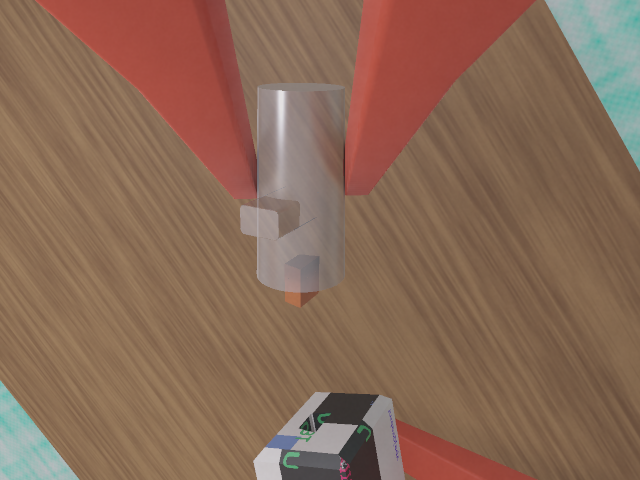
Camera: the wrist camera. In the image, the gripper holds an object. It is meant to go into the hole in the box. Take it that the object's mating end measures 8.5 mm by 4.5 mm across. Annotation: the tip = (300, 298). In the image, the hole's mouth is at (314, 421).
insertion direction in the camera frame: [0.17, 0.97, 0.17]
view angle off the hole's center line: 63 degrees
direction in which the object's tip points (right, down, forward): [-0.01, 0.94, 0.34]
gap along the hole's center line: 27.2 mm
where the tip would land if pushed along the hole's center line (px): (322, 411)
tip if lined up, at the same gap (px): (292, 305)
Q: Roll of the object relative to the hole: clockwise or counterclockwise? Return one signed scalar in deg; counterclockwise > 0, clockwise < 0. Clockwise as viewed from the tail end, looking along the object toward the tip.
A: -3
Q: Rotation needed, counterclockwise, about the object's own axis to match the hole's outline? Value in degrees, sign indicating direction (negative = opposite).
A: 3
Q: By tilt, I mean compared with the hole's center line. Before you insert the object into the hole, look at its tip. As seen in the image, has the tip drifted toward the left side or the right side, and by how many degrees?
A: The left side, 10 degrees
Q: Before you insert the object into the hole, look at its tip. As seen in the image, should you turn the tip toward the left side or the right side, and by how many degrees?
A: The right side, 10 degrees
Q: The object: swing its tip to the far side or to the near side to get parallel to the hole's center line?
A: near side
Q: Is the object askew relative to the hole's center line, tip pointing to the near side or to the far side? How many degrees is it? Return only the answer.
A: 11 degrees to the far side
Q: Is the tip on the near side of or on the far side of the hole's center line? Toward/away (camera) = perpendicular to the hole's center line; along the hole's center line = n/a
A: far side
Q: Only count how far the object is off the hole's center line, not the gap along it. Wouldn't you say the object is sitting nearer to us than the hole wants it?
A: No
